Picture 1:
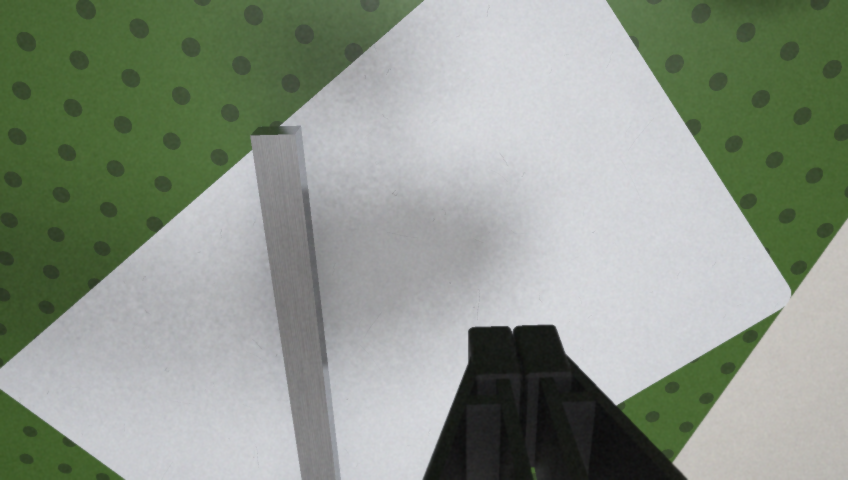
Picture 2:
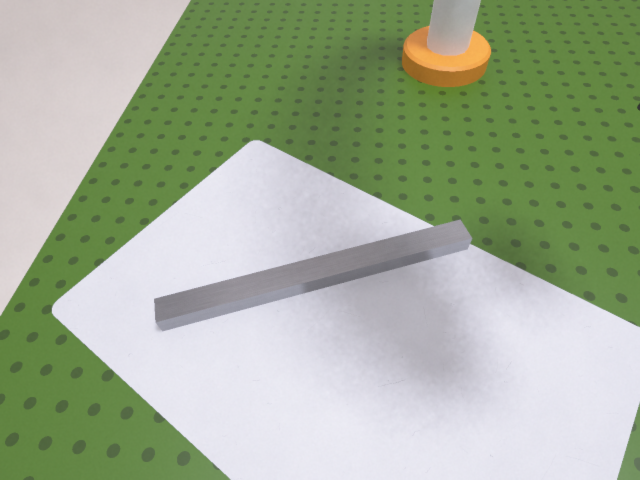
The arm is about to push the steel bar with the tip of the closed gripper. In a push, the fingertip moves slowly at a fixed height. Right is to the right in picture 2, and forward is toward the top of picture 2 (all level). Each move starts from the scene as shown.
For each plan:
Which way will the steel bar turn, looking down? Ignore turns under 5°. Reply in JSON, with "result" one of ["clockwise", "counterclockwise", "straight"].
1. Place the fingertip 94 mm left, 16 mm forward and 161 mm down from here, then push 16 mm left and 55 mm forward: {"result": "counterclockwise"}
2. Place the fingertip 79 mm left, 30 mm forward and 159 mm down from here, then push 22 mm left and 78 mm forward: {"result": "counterclockwise"}
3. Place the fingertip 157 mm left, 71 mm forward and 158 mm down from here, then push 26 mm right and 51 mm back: {"result": "counterclockwise"}
